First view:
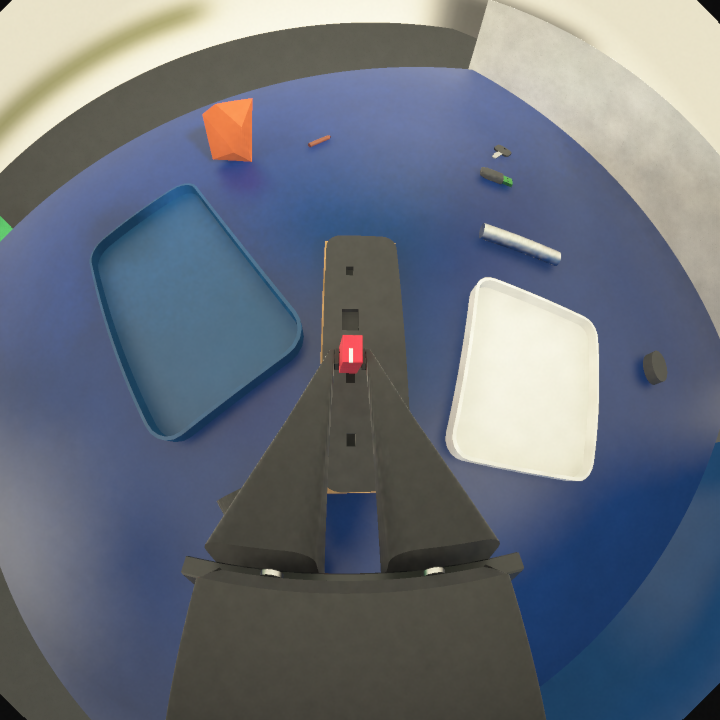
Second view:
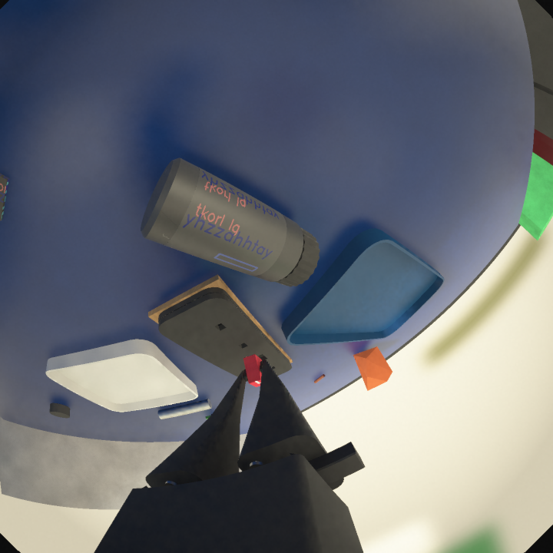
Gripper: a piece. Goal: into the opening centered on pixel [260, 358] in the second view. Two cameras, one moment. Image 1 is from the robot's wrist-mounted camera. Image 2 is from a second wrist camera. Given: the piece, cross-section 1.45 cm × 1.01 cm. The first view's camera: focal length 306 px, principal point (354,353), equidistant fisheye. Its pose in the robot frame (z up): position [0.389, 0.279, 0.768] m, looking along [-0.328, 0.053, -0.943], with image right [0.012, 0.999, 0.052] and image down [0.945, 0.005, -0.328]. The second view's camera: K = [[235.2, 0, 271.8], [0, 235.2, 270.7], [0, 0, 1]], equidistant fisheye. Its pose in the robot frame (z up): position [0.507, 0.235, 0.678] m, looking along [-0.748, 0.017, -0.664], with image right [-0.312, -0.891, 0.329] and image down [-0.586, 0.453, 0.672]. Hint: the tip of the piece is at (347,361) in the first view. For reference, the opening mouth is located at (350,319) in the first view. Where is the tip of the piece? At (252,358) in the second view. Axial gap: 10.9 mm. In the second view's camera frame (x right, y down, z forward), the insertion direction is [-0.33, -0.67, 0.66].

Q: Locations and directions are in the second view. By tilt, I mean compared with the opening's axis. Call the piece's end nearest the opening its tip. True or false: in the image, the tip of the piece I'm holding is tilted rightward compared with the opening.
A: True

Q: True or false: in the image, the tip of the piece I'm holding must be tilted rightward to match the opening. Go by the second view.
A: False

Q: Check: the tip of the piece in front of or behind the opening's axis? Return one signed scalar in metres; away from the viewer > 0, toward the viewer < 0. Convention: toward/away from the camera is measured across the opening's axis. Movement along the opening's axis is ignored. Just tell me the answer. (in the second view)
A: -0.0310

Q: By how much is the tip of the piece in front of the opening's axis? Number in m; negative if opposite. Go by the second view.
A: +0.0310

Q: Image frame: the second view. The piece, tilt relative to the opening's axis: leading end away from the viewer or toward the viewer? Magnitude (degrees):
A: toward, 1°

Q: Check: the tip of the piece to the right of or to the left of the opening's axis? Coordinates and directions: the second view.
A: left

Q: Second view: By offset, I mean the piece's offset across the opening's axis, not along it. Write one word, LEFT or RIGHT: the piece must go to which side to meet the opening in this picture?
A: RIGHT
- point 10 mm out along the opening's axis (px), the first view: (350,312)
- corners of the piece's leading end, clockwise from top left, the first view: (338,348), (356,349), (356,373), (338,373)
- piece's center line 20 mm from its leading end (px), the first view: (352,349)
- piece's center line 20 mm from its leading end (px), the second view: (257,381)
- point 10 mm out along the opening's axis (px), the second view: (263,367)
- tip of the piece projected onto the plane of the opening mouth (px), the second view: (248,347)
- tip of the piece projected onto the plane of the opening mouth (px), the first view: (347,366)
